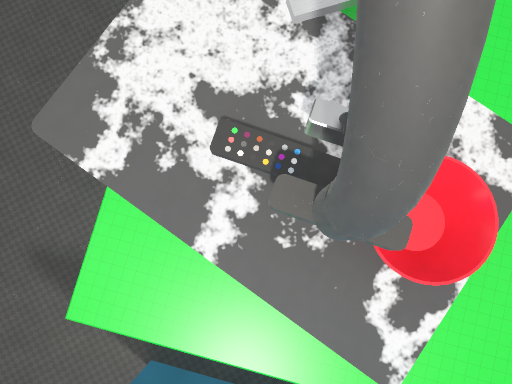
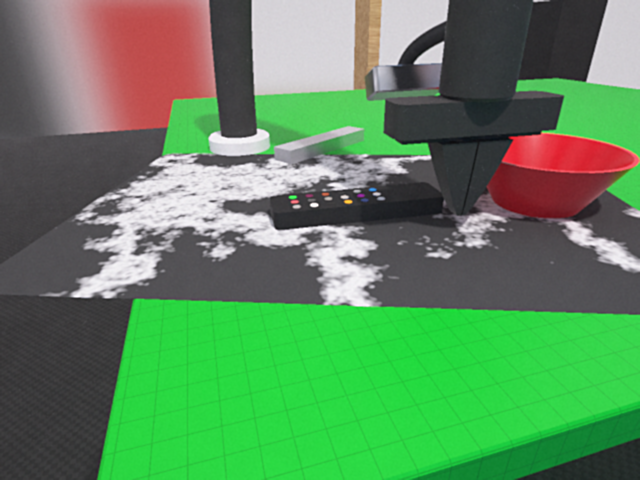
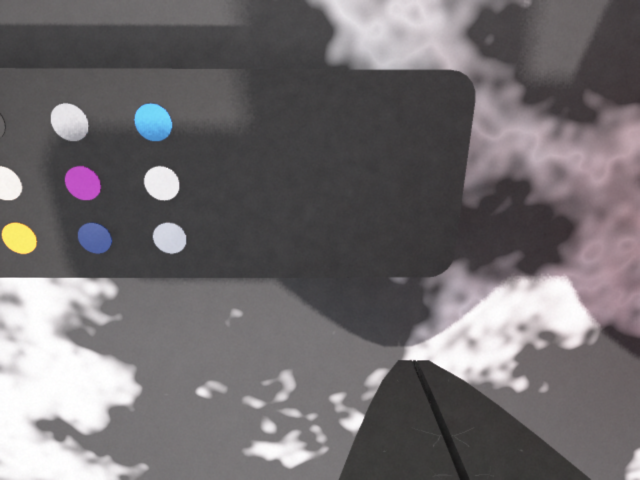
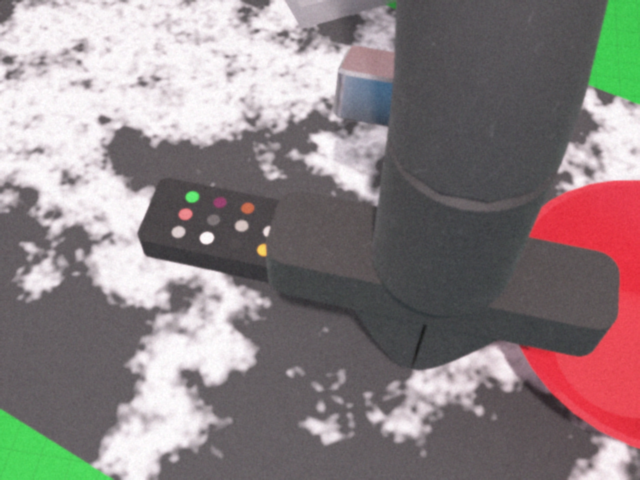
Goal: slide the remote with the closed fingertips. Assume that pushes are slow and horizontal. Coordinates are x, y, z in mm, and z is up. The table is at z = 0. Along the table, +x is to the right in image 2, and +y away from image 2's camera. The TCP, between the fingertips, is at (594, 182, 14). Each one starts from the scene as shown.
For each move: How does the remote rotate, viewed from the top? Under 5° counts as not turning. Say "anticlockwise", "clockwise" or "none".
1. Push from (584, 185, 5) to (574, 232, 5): anticlockwise
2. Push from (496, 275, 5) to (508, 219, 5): none
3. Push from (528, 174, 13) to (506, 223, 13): none
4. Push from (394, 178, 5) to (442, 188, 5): none
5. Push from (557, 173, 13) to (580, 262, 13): anticlockwise
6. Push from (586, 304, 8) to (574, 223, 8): clockwise
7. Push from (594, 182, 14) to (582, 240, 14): anticlockwise
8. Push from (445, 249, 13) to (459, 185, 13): anticlockwise
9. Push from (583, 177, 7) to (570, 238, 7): anticlockwise
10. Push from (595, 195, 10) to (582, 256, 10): anticlockwise
